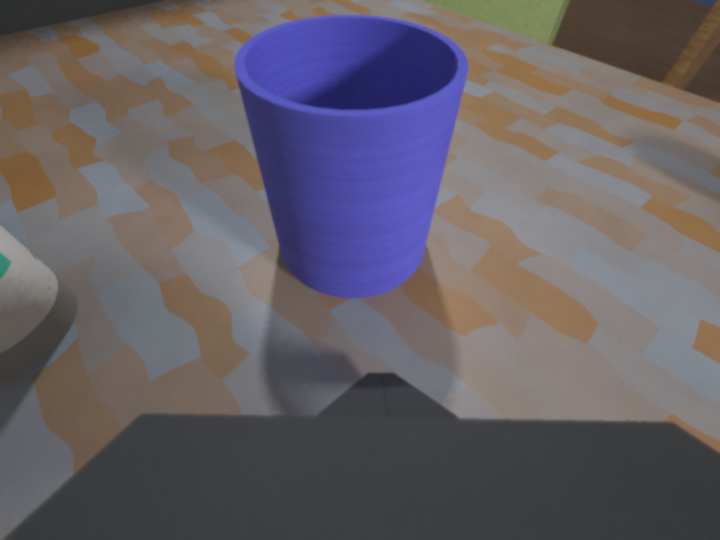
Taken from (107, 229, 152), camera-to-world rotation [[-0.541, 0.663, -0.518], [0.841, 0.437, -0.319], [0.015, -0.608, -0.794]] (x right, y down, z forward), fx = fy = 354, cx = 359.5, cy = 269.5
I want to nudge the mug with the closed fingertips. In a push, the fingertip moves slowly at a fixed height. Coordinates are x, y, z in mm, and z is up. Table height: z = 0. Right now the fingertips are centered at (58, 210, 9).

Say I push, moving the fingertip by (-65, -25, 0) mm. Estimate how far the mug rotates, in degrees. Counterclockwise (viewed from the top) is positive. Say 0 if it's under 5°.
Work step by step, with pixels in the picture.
The push goes from (380, 383) to (403, 255).
In the picture, it goes mostly up.
The center of mass is at (353, 172). Projected to the push's height, it's at (353, 219).
The push's line passes right of the center of mass.
Pushing up, right of the center of mass, turns it counterclockwise.
Answer: 13
